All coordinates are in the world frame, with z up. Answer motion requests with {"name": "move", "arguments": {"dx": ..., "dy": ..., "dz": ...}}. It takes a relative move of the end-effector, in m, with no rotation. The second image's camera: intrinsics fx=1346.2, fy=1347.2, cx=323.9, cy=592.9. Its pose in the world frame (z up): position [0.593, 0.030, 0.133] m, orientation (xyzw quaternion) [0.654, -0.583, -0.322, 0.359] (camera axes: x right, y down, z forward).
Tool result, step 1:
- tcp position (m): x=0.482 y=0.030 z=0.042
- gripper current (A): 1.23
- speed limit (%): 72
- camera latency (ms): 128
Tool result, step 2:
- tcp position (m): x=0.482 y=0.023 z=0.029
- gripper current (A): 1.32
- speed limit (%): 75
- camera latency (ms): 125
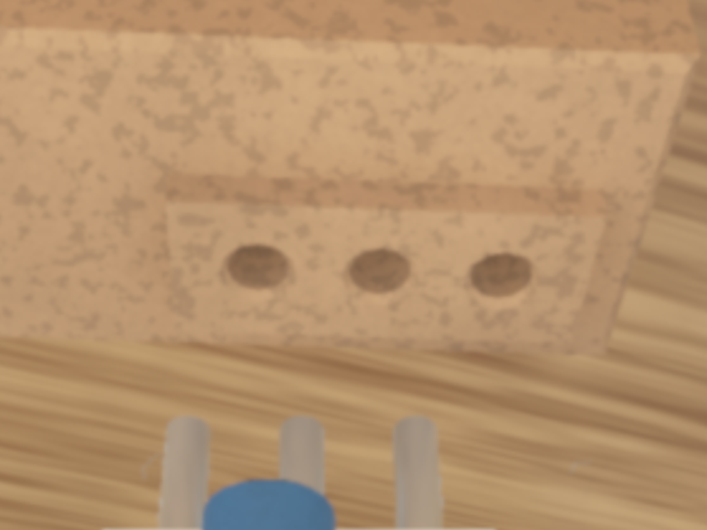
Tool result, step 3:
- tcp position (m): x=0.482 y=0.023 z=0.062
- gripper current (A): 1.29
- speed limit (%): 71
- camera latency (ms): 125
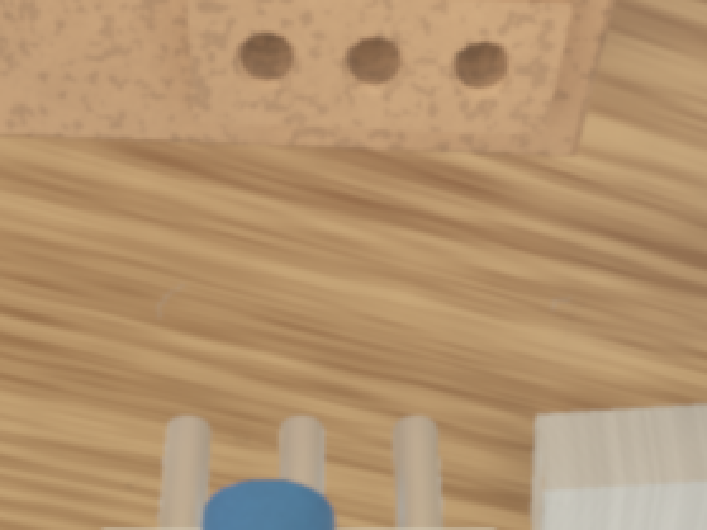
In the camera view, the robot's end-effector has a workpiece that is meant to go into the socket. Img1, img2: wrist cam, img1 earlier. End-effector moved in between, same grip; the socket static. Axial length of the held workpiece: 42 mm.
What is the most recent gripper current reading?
1.29 A
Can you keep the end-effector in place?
{"name": "move", "arguments": {"dx": 0.000, "dy": 0.000, "dz": 0.000}}
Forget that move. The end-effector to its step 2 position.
{"name": "move", "arguments": {"dx": 0.000, "dy": 0.000, "dz": -0.033}}
